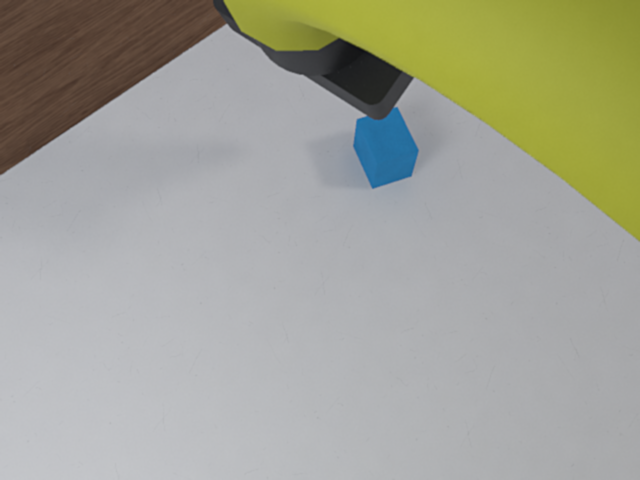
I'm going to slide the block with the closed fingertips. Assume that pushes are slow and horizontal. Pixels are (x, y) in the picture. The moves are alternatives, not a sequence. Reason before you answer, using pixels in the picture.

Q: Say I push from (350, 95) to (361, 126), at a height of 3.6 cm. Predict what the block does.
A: Center of mass: (384, 148)
Looking along the push, its line passes 1.6 cm right of the center of mass.
Pushing on the right turns it counterclockwise.
Answer: It slides, and turns counterclockwise by about 20° (seen from above).

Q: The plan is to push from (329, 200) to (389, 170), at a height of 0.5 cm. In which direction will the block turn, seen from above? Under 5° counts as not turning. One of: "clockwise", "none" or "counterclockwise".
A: Center of mass: (384, 148)
Looking along the push, its line passes 1.3 cm right of the center of mass.
Pushing on the right turns it counterclockwise.
Answer: counterclockwise

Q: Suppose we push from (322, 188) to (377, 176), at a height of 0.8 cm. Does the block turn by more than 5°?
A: Center of mass: (384, 148)
Looking along the push, its line passes 1.7 cm right of the center of mass.
Pushing on the right turns it counterclockwise.
Answer: Yes
